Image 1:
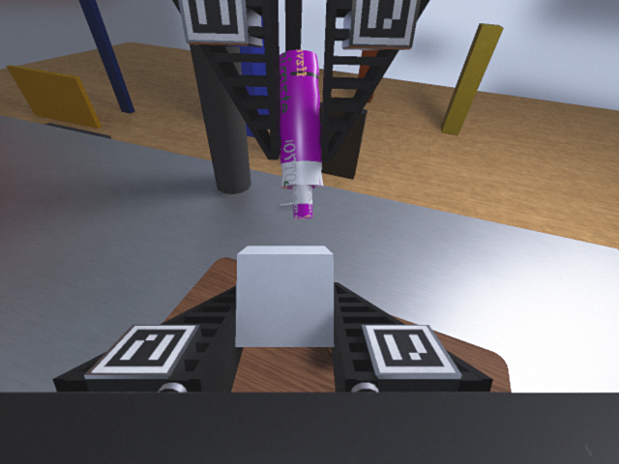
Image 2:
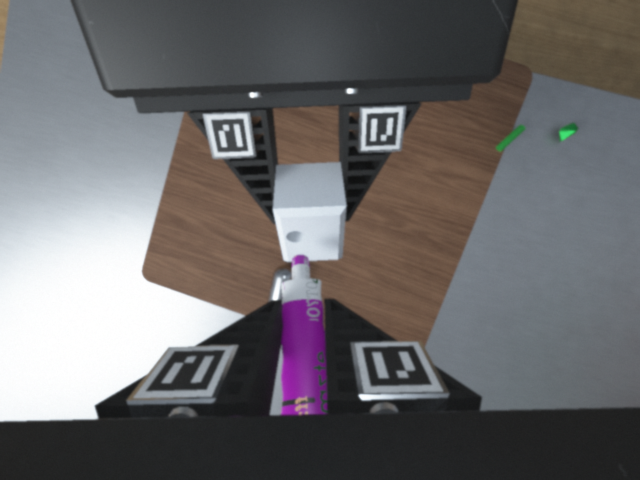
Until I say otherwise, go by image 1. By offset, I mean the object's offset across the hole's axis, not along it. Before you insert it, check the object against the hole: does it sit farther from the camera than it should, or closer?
Farther
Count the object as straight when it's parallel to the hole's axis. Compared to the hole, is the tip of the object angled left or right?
Right.
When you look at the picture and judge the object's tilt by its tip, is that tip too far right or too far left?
The tip is too far right.
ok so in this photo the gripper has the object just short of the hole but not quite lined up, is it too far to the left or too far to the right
too far to the left
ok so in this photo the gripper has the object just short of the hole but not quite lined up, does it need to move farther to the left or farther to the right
farther to the right
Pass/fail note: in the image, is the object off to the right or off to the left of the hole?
Off to the left
